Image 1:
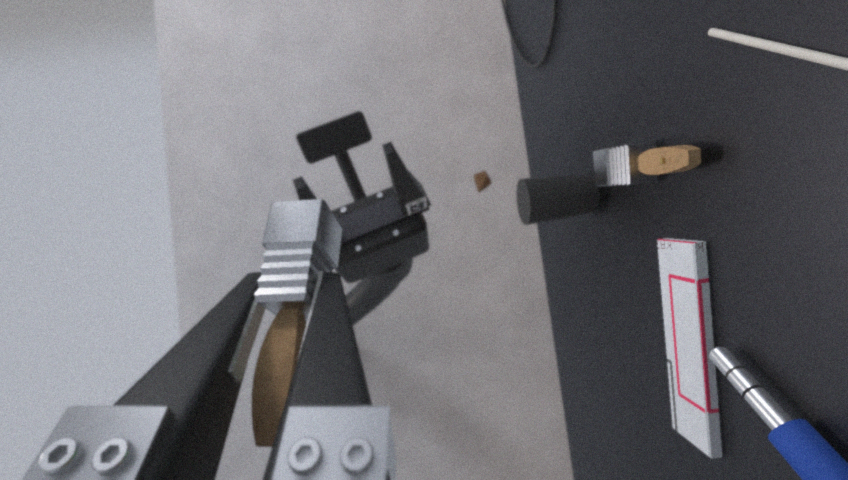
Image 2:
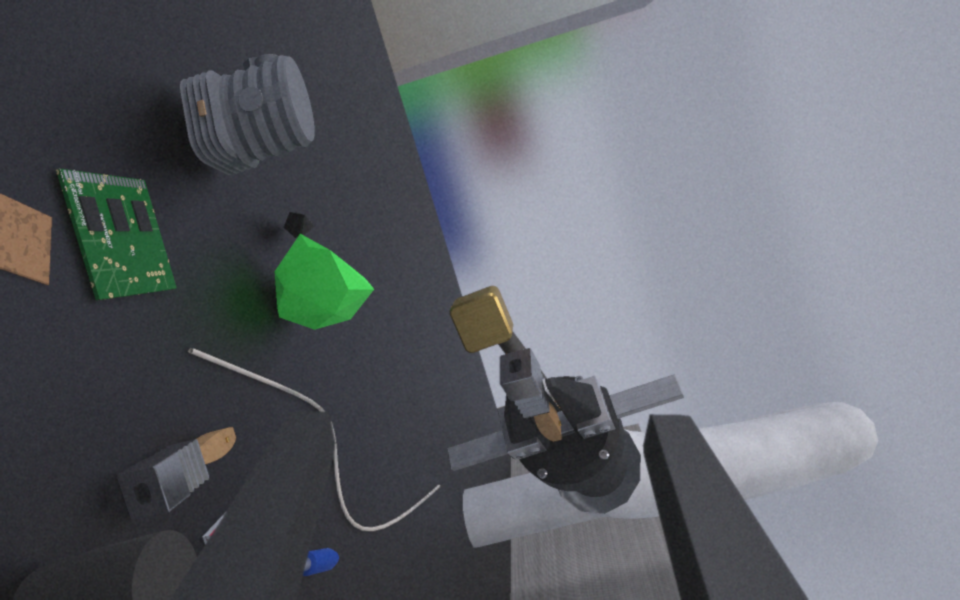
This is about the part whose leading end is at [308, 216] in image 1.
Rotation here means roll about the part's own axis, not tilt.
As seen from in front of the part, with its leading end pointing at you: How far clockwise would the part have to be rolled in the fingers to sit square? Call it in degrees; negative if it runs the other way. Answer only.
-7
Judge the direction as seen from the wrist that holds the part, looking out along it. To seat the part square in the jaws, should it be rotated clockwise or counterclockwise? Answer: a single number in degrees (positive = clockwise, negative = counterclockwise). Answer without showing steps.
7
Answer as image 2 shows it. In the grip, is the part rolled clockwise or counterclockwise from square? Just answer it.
clockwise
